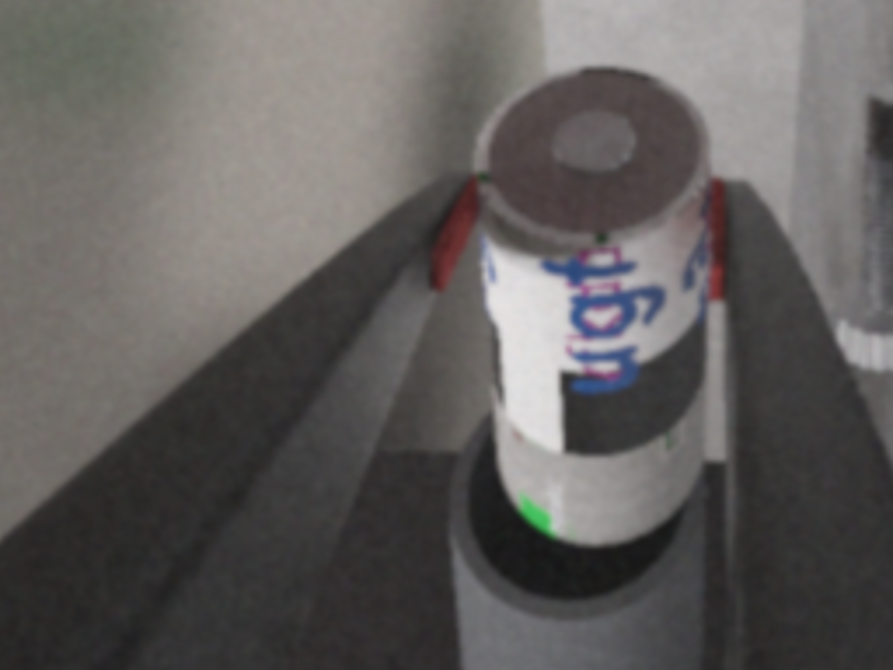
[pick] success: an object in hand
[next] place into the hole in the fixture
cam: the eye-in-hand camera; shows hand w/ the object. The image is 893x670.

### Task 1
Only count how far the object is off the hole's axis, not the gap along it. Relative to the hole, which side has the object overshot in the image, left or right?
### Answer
Right
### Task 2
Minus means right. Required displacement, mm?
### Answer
4 mm
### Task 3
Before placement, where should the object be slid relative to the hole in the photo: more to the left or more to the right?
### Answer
It should be slid more to the left.
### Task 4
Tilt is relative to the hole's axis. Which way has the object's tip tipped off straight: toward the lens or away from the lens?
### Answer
Away from the lens, by 3°.
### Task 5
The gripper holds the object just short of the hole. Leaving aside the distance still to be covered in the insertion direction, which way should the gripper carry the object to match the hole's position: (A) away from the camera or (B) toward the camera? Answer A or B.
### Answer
B
